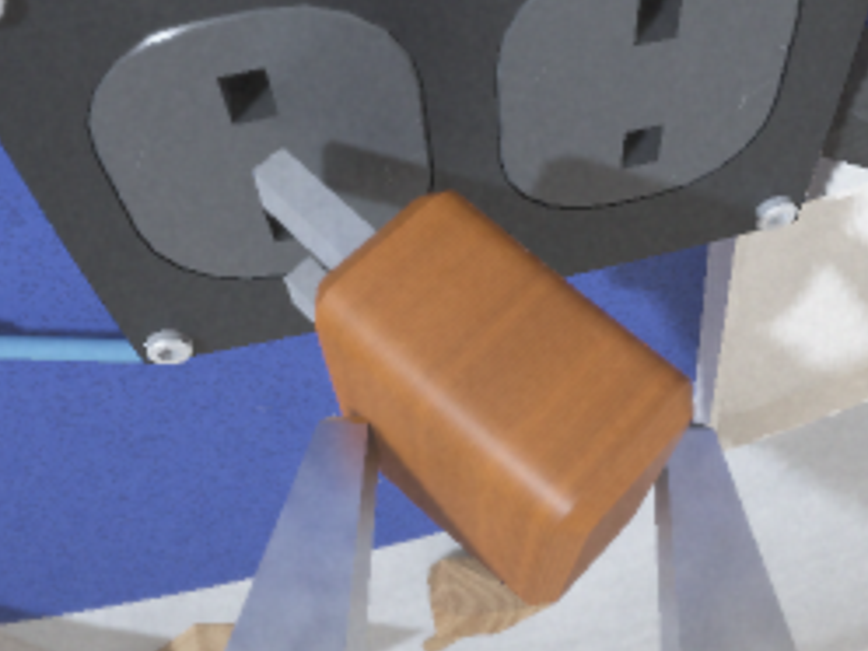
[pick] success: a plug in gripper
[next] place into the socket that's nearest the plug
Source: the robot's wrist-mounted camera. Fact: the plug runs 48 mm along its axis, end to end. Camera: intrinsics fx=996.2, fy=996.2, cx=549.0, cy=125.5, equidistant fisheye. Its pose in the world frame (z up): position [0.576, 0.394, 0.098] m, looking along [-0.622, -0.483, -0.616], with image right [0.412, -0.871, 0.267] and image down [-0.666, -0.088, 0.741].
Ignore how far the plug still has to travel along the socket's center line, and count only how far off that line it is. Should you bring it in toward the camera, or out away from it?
In toward the camera

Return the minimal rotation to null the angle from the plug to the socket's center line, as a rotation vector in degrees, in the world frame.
[-32, -10, 0]

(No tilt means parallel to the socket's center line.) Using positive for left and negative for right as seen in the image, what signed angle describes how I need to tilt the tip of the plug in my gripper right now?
-34°

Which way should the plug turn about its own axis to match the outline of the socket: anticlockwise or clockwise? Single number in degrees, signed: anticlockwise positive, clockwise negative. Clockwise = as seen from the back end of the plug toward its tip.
2

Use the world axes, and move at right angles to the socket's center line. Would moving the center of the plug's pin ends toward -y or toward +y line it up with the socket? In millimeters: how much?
+y, 3 mm

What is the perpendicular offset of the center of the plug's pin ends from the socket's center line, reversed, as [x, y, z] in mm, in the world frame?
[5.7, 2.6, 0.0]

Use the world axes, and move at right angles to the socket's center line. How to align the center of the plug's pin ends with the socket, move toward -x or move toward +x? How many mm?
+x, 6 mm

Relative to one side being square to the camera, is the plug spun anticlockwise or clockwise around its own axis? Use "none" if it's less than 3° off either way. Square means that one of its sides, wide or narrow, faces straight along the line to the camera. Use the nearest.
Clockwise

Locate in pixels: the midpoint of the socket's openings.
[270, 164]

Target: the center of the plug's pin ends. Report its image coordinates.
[285, 230]

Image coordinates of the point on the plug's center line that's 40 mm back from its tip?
[555, 472]

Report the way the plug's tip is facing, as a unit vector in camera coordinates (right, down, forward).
[-0.75, -0.56, 0.35]

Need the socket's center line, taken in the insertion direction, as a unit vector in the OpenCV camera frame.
[-0.27, -0.74, 0.62]

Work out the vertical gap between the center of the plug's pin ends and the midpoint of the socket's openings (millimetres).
5 mm

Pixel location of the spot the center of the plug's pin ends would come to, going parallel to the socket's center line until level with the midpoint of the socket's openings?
[280, 197]

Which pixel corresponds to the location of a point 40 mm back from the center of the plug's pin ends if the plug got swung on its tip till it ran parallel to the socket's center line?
[344, 578]
